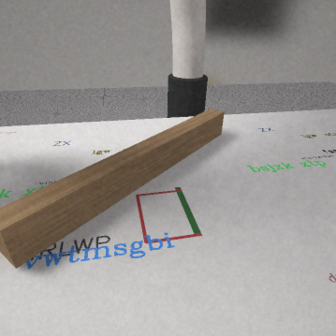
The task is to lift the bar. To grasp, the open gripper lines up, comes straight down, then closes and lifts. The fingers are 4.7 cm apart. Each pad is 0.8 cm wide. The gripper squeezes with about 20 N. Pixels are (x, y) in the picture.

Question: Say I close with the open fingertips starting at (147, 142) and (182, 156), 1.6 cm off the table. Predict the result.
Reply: It's held firmly, and lifts cleanly.
